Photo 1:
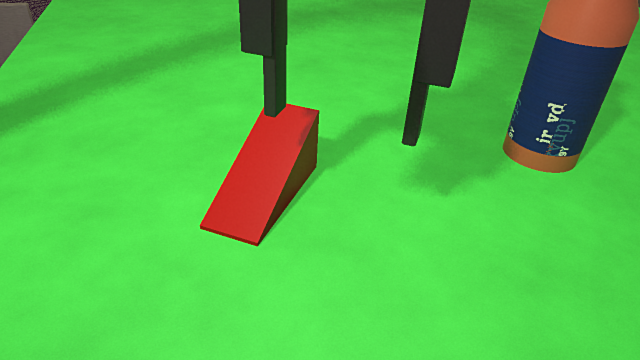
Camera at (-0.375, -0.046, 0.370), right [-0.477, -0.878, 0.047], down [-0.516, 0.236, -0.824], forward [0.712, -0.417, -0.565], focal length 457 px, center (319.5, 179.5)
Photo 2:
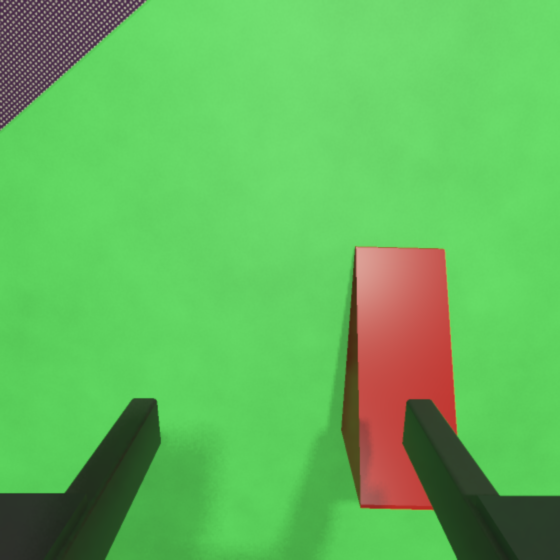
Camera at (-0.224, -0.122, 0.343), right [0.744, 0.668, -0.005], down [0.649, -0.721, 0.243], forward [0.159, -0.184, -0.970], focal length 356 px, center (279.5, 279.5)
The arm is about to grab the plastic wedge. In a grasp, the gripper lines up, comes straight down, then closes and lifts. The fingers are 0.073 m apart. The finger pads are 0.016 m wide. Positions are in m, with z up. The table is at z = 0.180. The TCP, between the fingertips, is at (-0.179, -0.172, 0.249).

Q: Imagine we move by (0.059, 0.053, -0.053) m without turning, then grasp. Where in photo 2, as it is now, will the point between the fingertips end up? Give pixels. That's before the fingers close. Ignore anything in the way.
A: (459, 346)

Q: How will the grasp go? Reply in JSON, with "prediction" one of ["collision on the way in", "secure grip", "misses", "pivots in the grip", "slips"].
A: {"prediction": "collision on the way in"}

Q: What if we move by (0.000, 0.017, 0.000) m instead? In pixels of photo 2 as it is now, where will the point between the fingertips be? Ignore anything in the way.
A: (319, 383)

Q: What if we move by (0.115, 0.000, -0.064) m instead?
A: (443, 471)

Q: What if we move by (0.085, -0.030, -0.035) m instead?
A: (376, 525)
